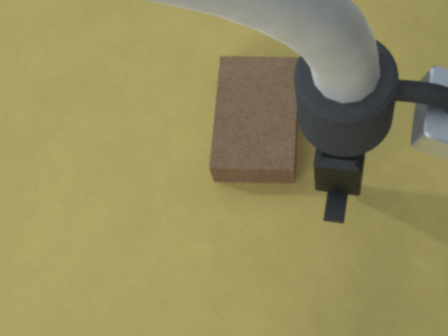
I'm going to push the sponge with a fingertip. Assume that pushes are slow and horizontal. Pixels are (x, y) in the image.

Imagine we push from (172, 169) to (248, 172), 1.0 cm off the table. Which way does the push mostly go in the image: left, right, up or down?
right

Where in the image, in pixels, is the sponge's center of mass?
(257, 118)

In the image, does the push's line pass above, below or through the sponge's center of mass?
Below it

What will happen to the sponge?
It slides, and turns counterclockwise by about 25° (seen from above).
